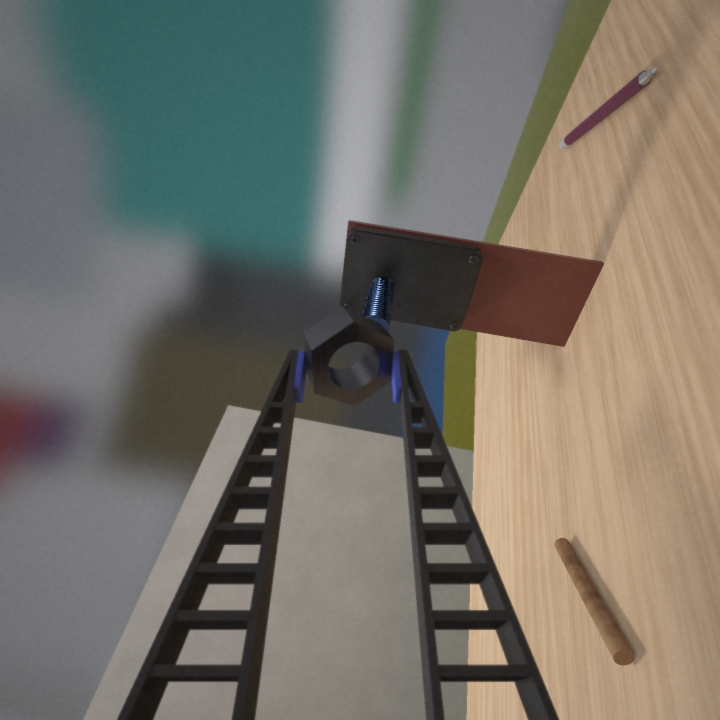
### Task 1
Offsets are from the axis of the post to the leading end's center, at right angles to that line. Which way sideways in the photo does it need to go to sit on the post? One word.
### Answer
right

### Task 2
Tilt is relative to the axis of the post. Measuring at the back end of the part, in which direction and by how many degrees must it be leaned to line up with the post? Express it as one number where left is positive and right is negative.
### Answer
+23°

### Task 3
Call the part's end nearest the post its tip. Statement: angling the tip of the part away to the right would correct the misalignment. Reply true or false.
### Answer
true

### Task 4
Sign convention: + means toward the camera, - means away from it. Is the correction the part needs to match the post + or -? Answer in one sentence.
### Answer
The correction is -.

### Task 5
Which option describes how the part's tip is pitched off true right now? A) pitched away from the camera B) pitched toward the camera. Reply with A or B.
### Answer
A
